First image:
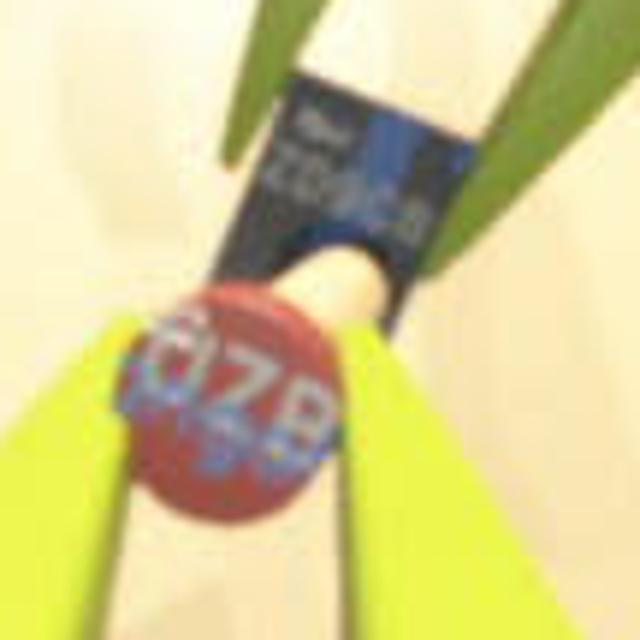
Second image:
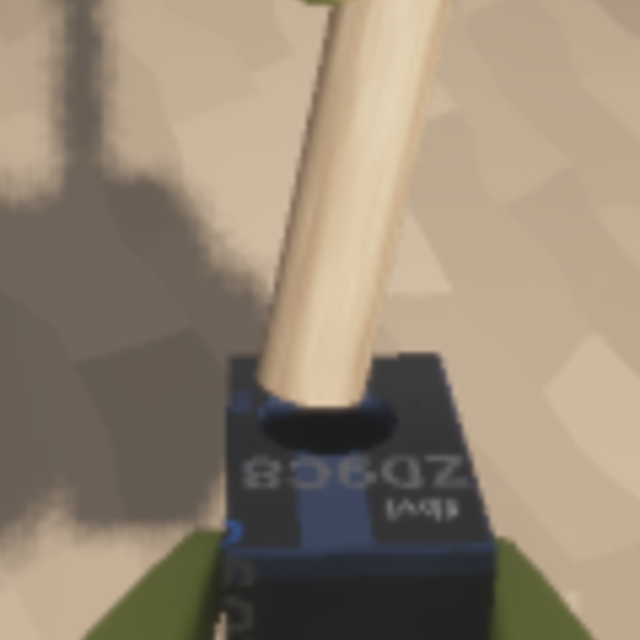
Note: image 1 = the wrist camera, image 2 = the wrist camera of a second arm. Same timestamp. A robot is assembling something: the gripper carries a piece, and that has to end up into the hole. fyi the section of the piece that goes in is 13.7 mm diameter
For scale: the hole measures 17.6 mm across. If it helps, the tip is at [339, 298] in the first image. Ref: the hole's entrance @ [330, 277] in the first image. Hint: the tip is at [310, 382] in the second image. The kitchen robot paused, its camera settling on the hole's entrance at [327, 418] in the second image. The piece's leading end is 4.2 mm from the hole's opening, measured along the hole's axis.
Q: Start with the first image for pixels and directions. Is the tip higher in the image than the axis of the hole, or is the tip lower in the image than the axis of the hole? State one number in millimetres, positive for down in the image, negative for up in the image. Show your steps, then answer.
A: Tip at [339, 298], hole at [330, 277]
Gap along the axis ≈ 4.2 mm
Pushed straight in, it lands at [338, 293]
Its miss has a component of 16.3 px down in the image
Scale that way ≈ 6.69 px/mm
Offset = 16.3 / 6.69 = 2.4 mm
So: +2.4

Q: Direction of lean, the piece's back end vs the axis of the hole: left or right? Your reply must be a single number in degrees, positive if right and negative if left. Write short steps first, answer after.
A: Tip at [339, 298]
50 mm back along its center line: [277, 356]
If it were straight, that would be at [357, 364]
The difference has a component of 80.0 px left
At about 8.71 px/mm, that's 80.0 / 8.71 = 9.2 mm
Its back end leans asin(9.2 / 50) = 11° that way, so its tip points right
So: -11

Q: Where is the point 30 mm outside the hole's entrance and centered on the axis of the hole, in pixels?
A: [337, 309]

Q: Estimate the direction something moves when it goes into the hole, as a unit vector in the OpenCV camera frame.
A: [0.01, 0.03, 1.00]

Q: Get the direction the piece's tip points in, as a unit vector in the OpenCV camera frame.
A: [0.19, 0.04, 0.98]

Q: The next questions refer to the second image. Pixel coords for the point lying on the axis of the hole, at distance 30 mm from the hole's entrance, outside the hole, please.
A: [334, 193]

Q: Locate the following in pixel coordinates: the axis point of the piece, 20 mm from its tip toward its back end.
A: [342, 232]

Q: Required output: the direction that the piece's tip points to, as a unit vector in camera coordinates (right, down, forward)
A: [-0.21, 0.93, 0.30]

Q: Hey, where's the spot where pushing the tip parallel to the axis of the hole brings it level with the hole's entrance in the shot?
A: [309, 411]
